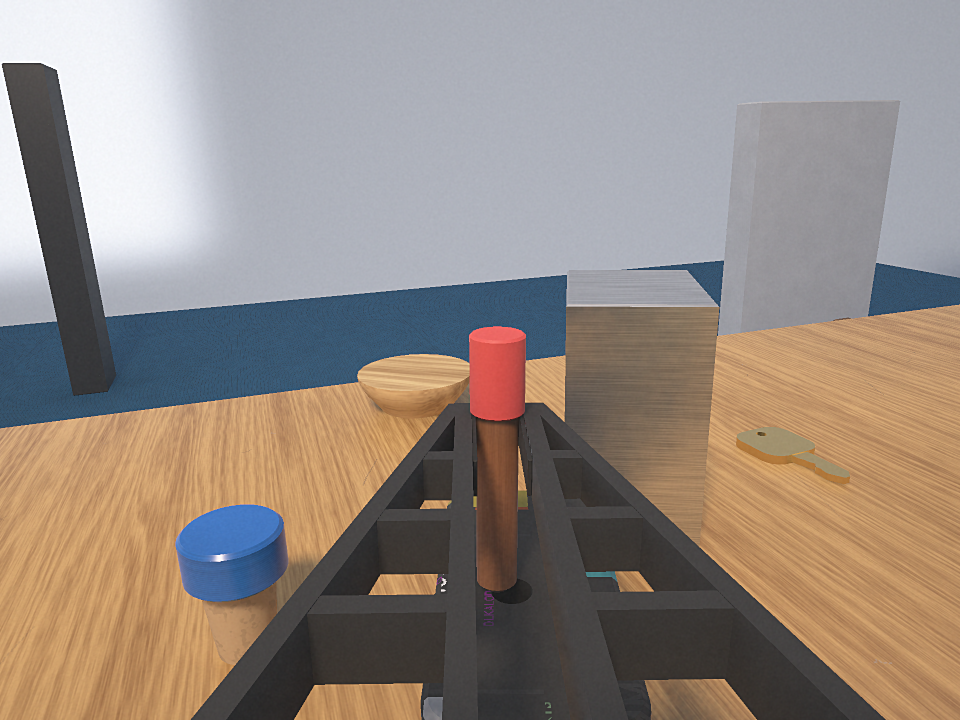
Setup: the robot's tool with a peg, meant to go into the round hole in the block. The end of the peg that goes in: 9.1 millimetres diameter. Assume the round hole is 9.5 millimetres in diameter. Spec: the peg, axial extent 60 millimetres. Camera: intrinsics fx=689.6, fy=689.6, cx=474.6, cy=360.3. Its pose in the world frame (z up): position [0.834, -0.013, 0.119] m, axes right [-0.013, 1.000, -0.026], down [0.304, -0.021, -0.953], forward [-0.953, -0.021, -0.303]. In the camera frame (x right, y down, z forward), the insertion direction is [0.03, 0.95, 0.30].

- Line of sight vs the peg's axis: 54°
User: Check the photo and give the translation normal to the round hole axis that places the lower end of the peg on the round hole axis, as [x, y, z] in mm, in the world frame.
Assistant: [2.1, 3.3, 0.0]
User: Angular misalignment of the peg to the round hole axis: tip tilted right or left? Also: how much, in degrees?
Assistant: Left, 1°
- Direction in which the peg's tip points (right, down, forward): [0.01, 0.95, 0.30]
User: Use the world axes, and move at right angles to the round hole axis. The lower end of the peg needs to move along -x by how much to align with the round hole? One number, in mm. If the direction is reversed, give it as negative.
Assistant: -2.1
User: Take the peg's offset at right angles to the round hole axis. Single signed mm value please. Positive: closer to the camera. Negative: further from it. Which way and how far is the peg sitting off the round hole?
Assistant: -2.0
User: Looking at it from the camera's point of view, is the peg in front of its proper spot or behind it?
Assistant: behind
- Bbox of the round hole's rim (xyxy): [490, 578, 532, 603]
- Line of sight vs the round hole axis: 54°
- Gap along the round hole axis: 0.2 mm
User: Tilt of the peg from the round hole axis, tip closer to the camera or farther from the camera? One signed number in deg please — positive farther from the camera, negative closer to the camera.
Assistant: 0
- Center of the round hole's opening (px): (511, 590)
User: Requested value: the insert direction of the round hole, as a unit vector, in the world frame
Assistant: [0.00, 0.00, -1.00]
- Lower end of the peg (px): (496, 584)
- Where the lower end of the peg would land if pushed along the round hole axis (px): (496, 585)
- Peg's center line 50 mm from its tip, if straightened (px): (492, 378)
